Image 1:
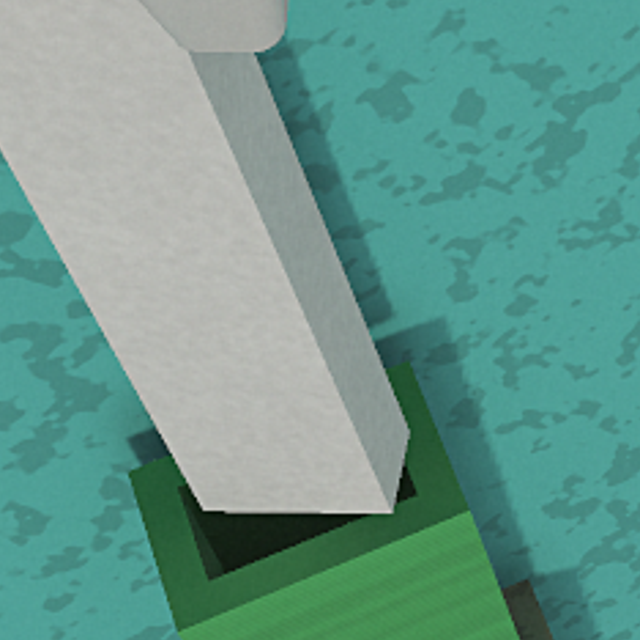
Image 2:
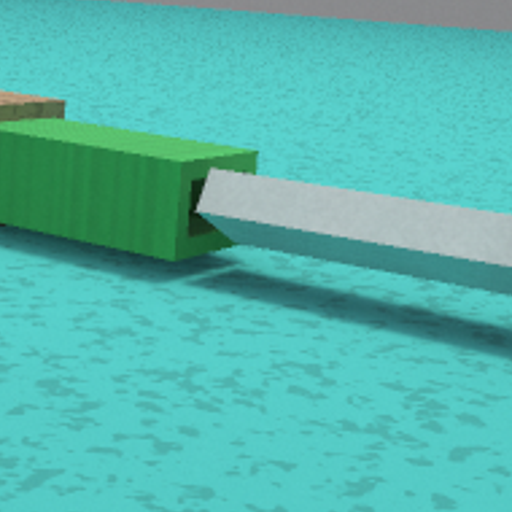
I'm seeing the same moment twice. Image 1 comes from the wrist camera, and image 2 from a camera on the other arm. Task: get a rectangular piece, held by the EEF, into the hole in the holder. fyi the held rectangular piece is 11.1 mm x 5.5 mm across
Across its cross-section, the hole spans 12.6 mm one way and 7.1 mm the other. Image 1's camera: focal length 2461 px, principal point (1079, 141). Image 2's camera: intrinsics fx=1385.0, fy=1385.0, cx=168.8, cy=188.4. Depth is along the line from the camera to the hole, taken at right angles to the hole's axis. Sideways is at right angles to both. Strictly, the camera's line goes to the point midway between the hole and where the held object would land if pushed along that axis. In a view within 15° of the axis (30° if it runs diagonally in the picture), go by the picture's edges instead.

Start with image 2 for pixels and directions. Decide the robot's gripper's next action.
Roll the rectangular piece 28° counterclockwise, as seen from its back end. Move the rectangular piece 1.0 mm to the far side. Then push it straight in.
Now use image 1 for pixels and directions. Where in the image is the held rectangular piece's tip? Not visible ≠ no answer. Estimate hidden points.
(307, 471)
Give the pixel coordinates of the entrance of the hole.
(297, 491)
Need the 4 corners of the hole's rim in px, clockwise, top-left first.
(177, 486), (382, 404), (418, 495), (208, 581)
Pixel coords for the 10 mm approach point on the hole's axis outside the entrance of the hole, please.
(253, 399)
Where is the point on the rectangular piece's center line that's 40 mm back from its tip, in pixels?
(95, 30)
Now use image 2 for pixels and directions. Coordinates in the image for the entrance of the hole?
(217, 203)
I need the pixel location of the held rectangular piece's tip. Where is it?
(223, 206)
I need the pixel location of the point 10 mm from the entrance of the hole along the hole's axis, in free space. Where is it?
(288, 217)
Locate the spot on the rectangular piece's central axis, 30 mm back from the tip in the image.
(455, 246)
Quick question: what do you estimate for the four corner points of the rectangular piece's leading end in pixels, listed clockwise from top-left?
(210, 168), (249, 202), (236, 243), (195, 211)
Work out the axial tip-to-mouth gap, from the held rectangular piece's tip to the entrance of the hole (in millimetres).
1.5 mm
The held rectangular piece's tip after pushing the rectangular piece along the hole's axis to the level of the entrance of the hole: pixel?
(213, 204)
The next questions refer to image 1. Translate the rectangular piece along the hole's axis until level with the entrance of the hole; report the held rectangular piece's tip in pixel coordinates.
(314, 484)
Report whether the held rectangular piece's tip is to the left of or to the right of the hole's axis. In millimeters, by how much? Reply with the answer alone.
right, 1.0 mm
